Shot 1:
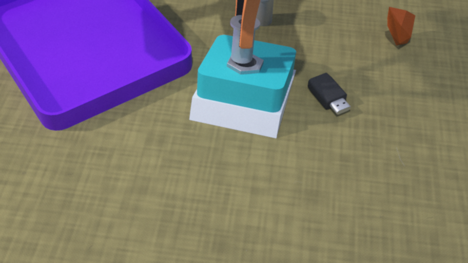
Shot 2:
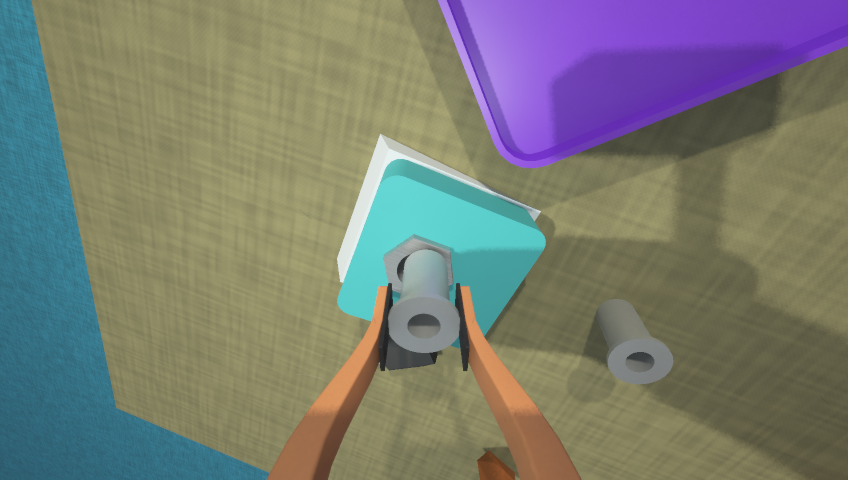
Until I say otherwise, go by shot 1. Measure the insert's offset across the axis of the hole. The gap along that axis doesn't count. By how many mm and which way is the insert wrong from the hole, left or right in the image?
3 mm left
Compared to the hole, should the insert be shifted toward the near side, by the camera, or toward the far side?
Toward the near side, 2 mm.
